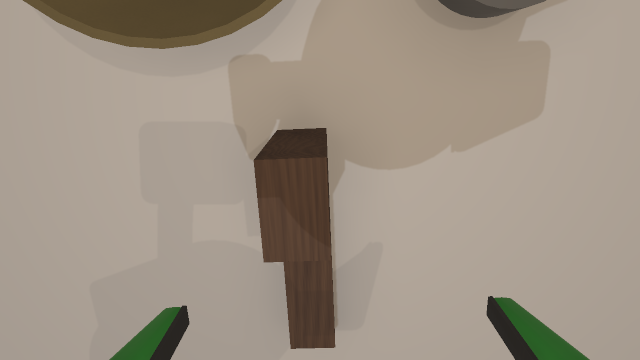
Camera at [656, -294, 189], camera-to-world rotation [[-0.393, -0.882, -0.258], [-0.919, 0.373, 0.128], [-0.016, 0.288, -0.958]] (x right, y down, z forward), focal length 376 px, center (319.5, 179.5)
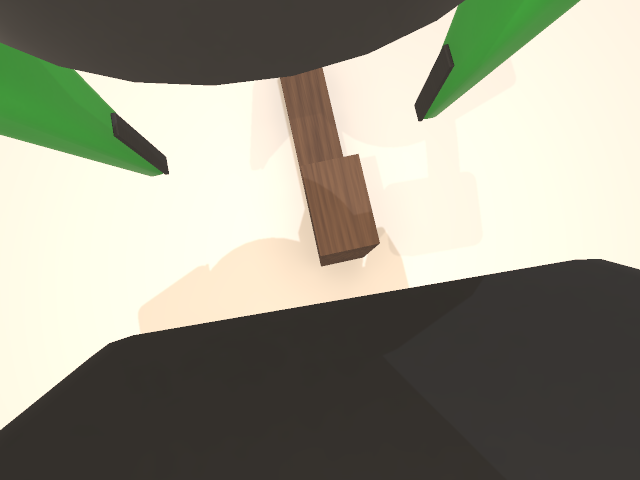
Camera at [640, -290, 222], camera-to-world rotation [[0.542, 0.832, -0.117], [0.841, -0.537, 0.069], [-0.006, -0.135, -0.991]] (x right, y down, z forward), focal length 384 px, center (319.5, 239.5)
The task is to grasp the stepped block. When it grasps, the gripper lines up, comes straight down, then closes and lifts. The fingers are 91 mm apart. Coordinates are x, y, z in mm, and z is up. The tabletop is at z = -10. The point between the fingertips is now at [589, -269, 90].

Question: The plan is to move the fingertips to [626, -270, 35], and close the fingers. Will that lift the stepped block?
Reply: Yes.

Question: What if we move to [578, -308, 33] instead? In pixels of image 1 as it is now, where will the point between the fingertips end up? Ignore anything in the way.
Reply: [424, 221]

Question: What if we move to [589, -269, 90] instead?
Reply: [336, 309]

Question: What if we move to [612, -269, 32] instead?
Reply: [313, 186]

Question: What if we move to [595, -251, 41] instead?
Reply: [288, 242]

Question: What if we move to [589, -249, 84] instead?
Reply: [278, 318]

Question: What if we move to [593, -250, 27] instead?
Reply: [292, 232]

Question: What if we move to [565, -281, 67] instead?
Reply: [388, 311]
